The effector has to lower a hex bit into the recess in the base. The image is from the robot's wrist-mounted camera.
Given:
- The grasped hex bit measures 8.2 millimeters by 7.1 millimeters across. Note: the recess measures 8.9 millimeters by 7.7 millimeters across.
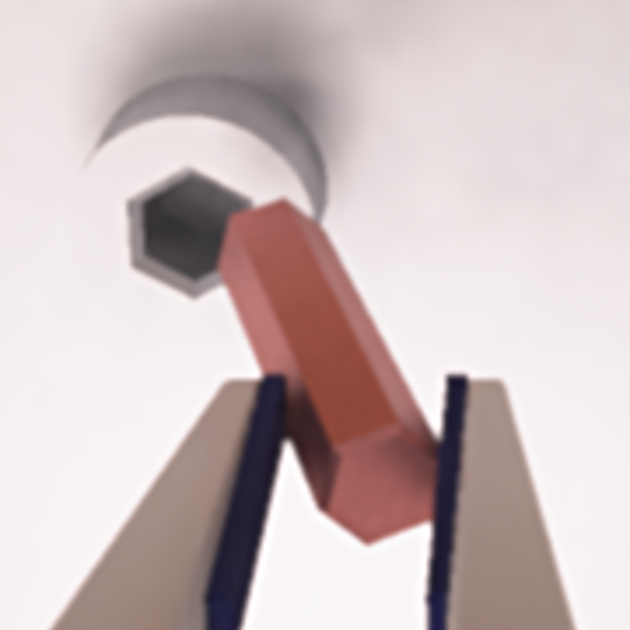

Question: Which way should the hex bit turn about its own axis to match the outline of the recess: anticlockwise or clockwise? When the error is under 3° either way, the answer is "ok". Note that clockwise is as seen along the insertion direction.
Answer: Anticlockwise
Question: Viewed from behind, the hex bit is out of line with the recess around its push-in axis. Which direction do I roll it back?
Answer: Counterclockwise
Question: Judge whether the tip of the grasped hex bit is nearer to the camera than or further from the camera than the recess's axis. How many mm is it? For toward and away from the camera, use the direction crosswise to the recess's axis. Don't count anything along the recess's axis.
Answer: Nearer, 5 mm
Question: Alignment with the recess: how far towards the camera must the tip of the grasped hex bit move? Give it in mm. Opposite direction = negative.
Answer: -5
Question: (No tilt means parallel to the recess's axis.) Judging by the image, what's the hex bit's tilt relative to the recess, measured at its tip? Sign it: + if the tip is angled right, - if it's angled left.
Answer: -16°
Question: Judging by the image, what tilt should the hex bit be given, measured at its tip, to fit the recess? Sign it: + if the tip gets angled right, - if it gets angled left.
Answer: 16°
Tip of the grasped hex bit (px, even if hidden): (270, 246)
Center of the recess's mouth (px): (191, 233)
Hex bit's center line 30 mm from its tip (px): (361, 437)
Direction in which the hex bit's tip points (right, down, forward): [-0.29, -0.30, 0.91]
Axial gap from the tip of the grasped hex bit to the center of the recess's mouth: 8 mm
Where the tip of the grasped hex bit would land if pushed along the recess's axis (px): (282, 204)
